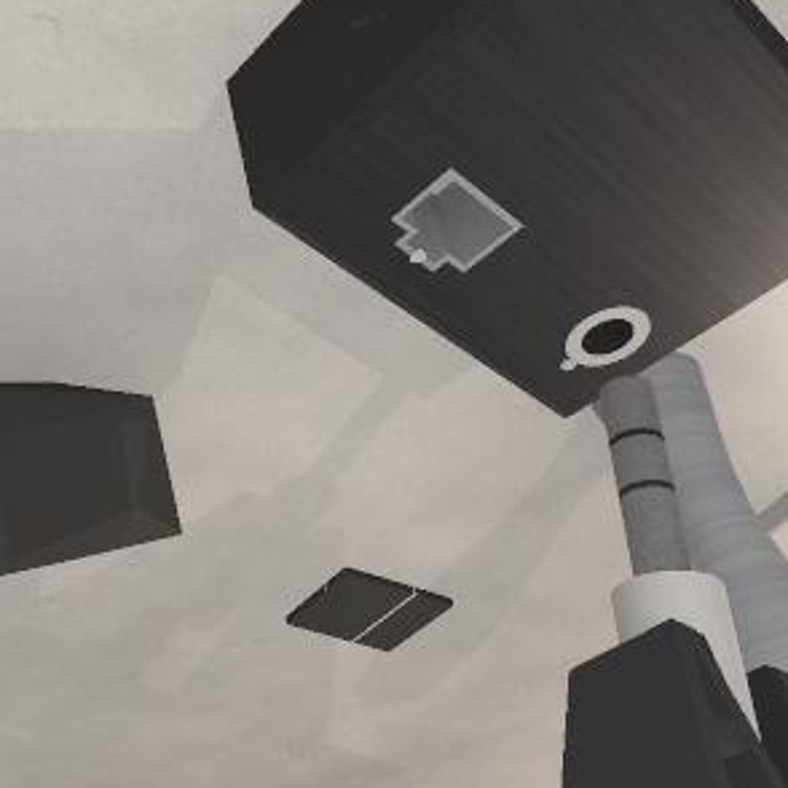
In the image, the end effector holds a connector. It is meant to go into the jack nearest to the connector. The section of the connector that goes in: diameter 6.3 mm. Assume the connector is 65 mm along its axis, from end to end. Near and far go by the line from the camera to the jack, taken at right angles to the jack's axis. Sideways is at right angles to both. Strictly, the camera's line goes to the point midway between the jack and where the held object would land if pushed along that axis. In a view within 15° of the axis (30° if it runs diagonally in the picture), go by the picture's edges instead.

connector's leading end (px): [624, 383]
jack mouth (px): [607, 337]
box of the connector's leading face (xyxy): [606, 374, 642, 393]
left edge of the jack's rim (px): [582, 348]
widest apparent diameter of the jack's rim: 56 px
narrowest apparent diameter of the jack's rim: 32 px
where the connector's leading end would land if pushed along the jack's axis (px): [602, 340]
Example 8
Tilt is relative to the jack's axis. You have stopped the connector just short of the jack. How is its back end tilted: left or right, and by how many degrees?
Left, 12°
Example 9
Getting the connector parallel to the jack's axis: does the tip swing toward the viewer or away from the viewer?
away
